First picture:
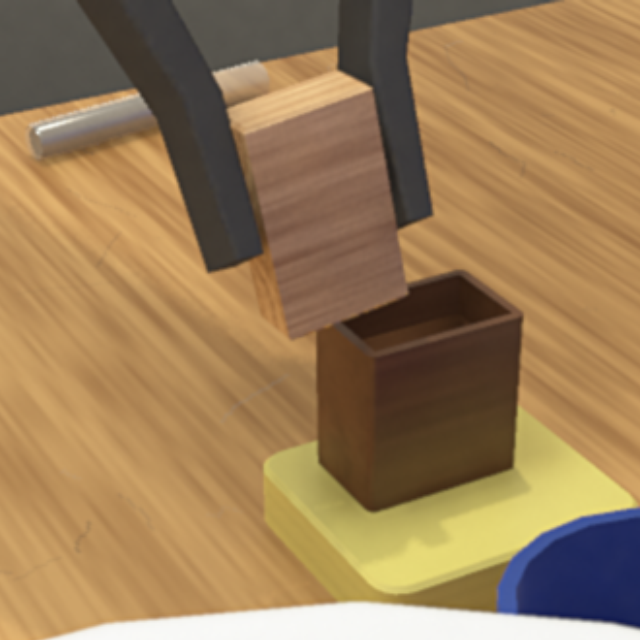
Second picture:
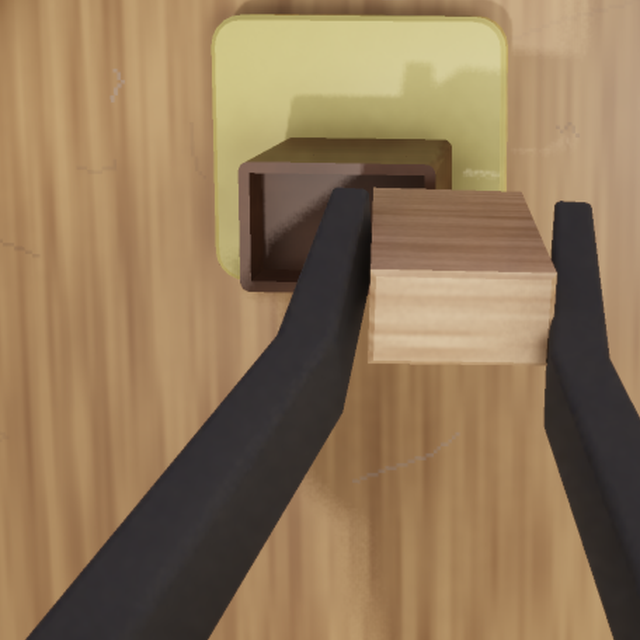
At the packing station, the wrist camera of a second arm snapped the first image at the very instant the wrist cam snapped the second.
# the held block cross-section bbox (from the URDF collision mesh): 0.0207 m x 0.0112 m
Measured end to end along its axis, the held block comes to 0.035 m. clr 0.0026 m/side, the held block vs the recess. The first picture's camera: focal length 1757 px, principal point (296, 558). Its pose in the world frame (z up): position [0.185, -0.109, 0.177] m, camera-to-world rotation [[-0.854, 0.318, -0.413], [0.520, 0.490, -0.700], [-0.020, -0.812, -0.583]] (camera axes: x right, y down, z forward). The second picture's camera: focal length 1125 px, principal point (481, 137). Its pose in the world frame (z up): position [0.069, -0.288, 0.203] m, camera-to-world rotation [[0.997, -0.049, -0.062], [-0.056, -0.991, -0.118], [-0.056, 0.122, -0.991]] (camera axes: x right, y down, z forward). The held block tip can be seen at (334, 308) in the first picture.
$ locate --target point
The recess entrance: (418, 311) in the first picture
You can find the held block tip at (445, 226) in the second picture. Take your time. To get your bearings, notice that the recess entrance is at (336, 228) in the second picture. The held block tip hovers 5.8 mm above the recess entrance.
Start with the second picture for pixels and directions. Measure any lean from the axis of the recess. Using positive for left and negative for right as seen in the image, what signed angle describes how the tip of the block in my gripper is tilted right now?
8.0°
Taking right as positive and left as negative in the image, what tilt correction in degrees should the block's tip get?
8.0°
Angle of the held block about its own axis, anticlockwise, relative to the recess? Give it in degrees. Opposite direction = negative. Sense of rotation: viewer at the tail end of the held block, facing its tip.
-2.5
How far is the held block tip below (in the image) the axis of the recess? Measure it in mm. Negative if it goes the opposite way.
-1.7
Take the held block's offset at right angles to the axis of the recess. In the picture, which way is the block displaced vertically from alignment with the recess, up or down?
Up
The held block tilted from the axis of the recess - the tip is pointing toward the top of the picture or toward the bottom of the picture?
up
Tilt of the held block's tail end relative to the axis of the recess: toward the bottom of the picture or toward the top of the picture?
down
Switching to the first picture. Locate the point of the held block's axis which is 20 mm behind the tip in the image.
(310, 190)
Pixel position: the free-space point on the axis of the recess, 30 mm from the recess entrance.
(422, 136)
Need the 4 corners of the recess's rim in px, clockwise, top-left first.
(325, 309), (459, 273), (513, 313), (374, 351)
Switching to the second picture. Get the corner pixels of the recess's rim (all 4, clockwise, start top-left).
(249, 172), (424, 175), (424, 284), (251, 281)
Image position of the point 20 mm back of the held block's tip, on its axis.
(454, 275)
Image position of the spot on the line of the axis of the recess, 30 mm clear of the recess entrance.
(291, 279)
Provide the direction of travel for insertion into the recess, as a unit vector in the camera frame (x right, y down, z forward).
[0.06, -0.12, 0.99]
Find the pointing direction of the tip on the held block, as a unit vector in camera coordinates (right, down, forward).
[-0.08, -0.23, 0.97]
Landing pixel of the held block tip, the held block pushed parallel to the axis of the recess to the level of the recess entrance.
(449, 218)
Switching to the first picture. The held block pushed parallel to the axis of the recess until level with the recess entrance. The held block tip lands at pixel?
(335, 340)
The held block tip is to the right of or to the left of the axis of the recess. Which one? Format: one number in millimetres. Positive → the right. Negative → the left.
-13.5
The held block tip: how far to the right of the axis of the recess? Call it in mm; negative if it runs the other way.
-13.5
